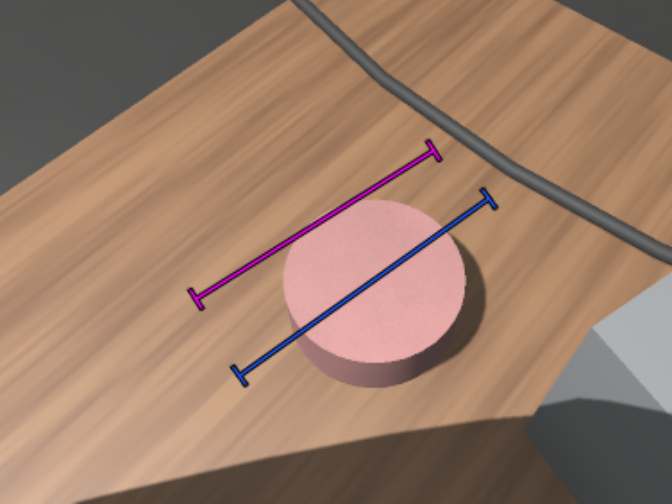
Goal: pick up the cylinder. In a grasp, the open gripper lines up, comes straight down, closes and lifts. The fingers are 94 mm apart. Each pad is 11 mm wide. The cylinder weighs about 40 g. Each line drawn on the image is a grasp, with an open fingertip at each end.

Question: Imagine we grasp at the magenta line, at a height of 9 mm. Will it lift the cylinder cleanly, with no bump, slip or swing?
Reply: No.
